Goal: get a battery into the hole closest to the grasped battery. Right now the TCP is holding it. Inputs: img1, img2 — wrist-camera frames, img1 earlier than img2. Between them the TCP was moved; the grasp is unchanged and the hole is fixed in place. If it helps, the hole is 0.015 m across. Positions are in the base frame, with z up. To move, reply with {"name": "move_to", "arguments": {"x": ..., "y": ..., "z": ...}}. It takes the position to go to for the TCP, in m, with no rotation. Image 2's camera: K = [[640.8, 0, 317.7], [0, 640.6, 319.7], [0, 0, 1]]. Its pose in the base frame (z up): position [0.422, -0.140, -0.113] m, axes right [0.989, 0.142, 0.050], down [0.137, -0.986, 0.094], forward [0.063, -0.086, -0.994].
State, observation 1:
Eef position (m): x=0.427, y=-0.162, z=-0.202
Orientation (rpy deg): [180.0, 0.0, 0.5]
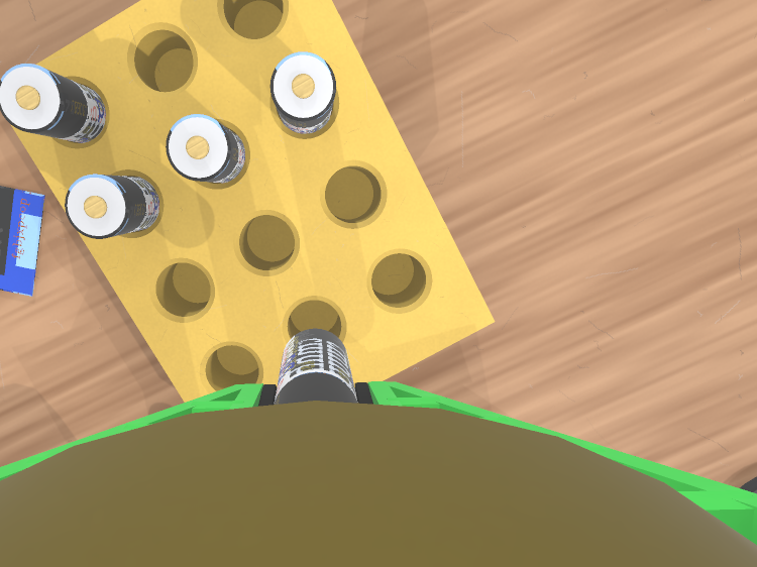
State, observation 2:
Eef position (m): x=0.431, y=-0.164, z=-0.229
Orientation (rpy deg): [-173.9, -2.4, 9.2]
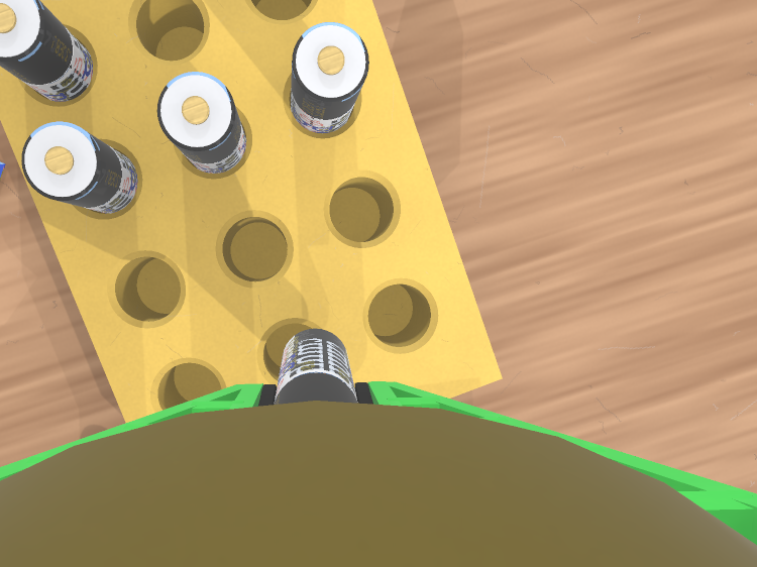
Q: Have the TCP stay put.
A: {"name": "move_to", "arguments": {"x": 0.431, "y": -0.164, "z": -0.229}}
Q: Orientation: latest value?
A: [-173.9, -2.4, 9.2]
